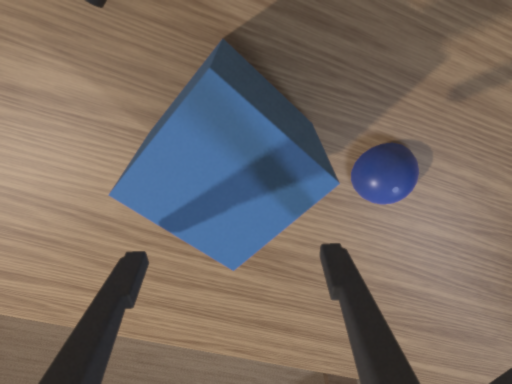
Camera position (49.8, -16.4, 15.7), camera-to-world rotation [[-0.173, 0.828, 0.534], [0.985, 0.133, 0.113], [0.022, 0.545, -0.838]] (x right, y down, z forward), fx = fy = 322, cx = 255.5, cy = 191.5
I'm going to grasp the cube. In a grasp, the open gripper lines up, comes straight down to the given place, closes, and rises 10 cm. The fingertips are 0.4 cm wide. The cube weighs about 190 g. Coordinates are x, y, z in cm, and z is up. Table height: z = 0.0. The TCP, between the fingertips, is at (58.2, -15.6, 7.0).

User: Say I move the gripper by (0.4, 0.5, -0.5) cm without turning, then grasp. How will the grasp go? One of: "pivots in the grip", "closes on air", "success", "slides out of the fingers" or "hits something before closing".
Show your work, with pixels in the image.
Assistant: Open fingertips: (164, 256) and (327, 250)
Their height above the table: 6.6 cm
Way in: clear.
Between the pads: nothing. They close 0.6 cm short of it.
Answer: closes on air
